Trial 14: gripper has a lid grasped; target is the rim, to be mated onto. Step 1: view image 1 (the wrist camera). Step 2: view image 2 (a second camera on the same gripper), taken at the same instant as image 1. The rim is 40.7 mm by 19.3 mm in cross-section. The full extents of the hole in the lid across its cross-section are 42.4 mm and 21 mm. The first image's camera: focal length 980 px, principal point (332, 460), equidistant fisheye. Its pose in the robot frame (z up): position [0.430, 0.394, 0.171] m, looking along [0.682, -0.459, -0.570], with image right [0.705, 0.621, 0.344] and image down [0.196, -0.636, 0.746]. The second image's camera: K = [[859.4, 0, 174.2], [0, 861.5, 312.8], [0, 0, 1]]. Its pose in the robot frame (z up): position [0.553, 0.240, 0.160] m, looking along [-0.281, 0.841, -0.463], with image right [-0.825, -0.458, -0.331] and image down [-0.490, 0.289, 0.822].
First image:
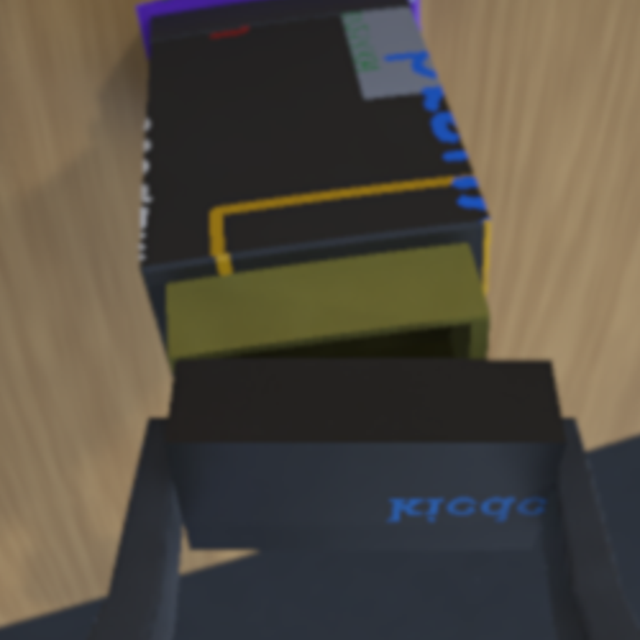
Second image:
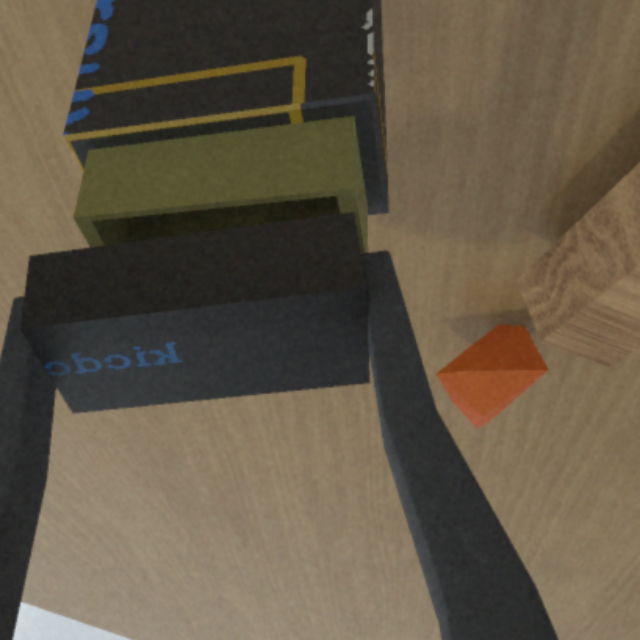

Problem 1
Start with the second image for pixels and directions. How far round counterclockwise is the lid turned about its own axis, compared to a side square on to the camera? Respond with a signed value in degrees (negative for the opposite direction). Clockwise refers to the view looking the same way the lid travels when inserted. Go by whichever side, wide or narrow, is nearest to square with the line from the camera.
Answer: 9.4

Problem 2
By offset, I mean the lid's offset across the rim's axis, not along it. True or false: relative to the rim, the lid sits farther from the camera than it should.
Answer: True

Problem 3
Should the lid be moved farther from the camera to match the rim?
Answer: No

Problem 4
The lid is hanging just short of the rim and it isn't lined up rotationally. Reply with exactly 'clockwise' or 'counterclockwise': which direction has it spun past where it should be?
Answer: clockwise

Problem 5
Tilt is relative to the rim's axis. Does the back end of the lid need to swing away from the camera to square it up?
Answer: Yes

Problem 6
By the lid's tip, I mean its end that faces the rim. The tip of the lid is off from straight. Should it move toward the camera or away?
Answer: toward
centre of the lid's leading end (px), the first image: (362, 417)
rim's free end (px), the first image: (335, 385)
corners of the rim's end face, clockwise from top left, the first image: (167, 358), (490, 314), (484, 410), (195, 450)
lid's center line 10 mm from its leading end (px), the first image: (363, 482)
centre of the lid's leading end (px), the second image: (201, 284)
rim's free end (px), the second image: (222, 246)
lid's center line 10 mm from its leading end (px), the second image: (203, 341)
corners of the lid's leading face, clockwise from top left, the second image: (29, 254), (353, 210), (359, 311), (78, 344)
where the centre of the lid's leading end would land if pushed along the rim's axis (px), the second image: (205, 249)
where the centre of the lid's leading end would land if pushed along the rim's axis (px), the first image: (355, 379)

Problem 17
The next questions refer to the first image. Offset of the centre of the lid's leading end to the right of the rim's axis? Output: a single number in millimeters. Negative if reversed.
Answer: 2.8

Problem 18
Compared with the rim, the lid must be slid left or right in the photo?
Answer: Left

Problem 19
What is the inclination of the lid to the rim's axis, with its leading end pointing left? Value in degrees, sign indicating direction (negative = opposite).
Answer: -6.6

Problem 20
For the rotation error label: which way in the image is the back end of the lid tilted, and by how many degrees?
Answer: Left, 6.6°
